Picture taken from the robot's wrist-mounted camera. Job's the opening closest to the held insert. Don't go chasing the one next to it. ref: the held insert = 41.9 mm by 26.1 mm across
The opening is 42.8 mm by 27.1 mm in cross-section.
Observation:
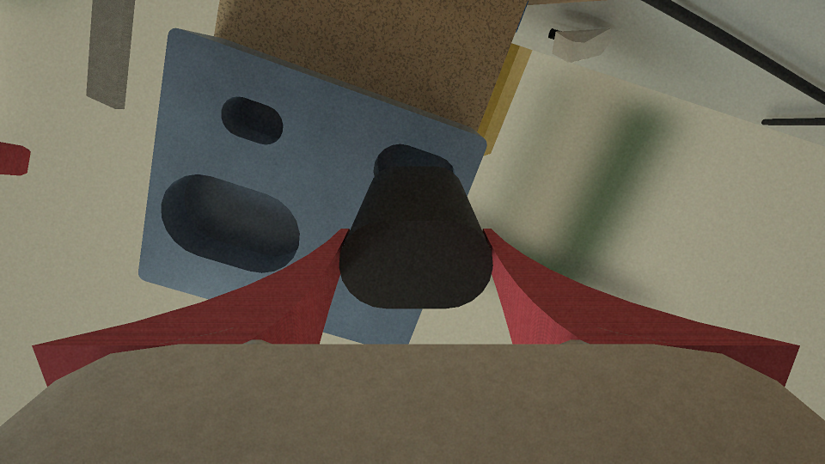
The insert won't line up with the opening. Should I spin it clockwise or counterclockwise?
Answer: Spin it 19° clockwise.
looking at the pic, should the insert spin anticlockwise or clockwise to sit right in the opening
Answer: clockwise
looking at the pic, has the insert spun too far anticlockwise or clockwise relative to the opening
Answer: anticlockwise
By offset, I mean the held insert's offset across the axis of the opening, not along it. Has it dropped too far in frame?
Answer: Yes
